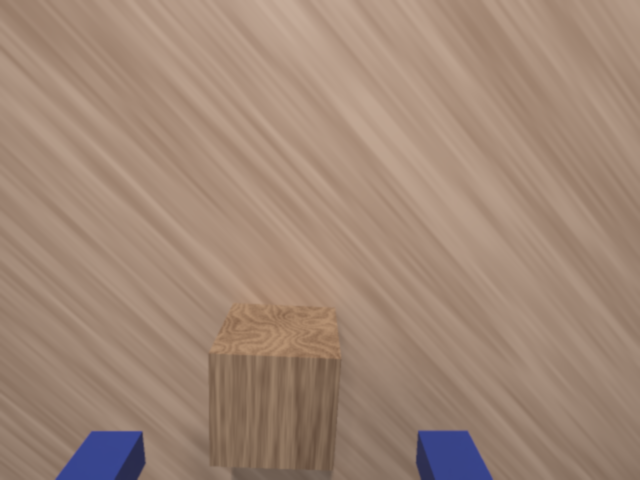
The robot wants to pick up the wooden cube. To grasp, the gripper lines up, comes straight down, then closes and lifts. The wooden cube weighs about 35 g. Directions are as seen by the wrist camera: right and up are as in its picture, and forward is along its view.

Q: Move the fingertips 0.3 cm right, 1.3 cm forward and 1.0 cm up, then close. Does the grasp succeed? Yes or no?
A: No
